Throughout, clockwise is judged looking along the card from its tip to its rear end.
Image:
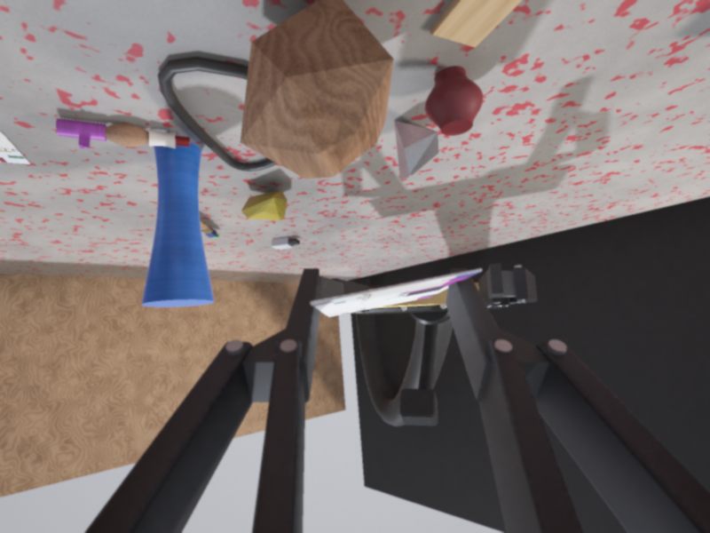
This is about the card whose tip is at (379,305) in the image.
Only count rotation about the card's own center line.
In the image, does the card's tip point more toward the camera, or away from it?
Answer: away
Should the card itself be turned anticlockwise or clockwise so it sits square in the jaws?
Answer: anticlockwise
